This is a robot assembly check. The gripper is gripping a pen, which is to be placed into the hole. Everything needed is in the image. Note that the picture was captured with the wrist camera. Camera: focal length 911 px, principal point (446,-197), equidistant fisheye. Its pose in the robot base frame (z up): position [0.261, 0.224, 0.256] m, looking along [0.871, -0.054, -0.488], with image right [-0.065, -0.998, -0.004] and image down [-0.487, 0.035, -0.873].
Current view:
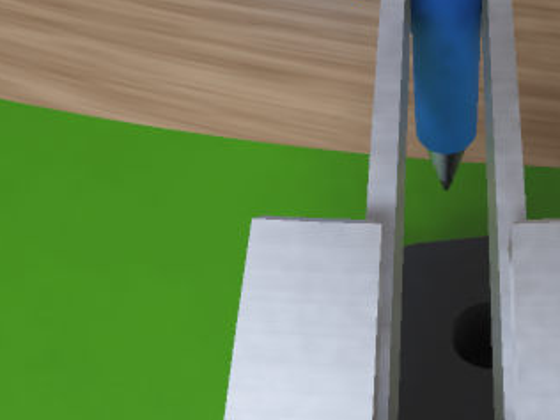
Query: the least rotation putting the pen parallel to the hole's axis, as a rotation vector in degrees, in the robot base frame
[0, 5, 0]
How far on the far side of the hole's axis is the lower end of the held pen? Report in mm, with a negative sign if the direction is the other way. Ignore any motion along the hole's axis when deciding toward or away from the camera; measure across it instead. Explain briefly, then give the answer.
Lower end at (446,188), hole at (490,334)
Gap along the axis ≈ 45.0 mm
Pushed straight in, it lands at (447,298)
Its miss has a component of 35.1 px away from the camera
Scale that way ≈ 3.65 px/mm
Offset = 35.1 / 3.65 = 9.6 mm
So: 9.6
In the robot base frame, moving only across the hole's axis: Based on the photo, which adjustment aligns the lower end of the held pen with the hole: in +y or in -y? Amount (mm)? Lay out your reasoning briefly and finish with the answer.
Move right ≈ 10.2 mm, along [-0.11, -0.99, 0.00]
Move away from the camera ≈ -9.6 mm, along [0.99, -0.11, 0.00]
y: 10.2 × -0.99 + -9.6 × -0.11 = -9.0 mm
So: -y, 9.0 mm
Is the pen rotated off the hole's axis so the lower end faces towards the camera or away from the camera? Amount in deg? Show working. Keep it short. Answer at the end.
If it were straight, the pen would be seen about 37° from end-on
It's seen about 31° from end-on
Its upper end leans 37 - 31 = 6° towards the camera, so its lower end points away from the camera
So: Away, 6 deg
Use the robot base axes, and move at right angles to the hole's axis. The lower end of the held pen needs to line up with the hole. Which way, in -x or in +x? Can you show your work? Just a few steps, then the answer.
Move right ≈ 10.2 mm, along [-0.11, -0.99, 0.00]
Move away from the camera ≈ -9.6 mm, along [0.99, -0.11, 0.00]
x: 10.2 × -0.11 + -9.6 × 0.99 = -10.6 mm
So: -x
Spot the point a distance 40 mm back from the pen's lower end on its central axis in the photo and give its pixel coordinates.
(446,63)
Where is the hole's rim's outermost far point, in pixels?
(490,302)
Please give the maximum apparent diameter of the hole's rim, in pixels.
79 px
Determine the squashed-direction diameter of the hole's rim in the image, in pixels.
66 px
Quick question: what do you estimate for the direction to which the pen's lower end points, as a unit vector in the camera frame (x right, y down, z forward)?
[0.00, 0.82, 0.57]
